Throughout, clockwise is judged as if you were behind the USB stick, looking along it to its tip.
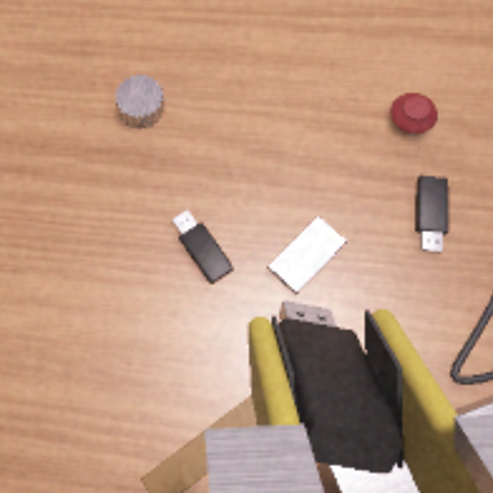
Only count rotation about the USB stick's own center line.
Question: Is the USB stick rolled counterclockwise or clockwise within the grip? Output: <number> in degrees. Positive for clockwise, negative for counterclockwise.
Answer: +16
